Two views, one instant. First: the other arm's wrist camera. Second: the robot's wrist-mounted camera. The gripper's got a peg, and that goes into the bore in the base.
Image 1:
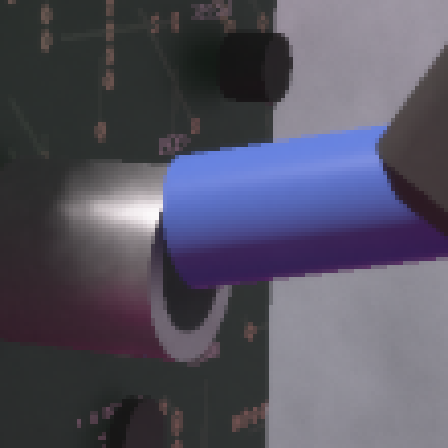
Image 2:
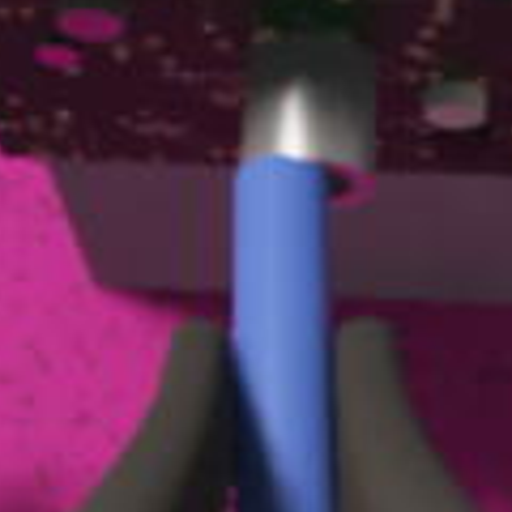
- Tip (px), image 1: x=191, y=222
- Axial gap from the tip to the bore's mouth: 1.1 mm
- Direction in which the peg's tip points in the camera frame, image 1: [-0.88, 0.11, 0.47]

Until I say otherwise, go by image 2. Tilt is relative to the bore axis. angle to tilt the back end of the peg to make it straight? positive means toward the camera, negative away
-11°

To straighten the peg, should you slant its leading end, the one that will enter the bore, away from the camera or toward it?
toward

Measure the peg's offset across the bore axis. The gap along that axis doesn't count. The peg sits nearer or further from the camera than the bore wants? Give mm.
Nearer, 3.5 mm.

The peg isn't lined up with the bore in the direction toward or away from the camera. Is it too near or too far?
Too near
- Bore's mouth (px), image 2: x=307, y=184
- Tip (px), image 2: x=282, y=180
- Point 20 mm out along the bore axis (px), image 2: x=300, y=375
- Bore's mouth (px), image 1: x=192, y=265
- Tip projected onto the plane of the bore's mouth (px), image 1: x=178, y=221
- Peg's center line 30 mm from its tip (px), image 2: x=285, y=462
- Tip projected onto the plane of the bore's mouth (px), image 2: x=282, y=170
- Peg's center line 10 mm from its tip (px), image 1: x=320, y=204

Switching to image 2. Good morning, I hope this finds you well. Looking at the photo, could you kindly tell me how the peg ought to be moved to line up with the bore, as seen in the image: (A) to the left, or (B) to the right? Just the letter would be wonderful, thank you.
B

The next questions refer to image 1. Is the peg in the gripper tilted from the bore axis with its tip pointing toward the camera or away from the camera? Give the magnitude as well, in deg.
Toward, 1°
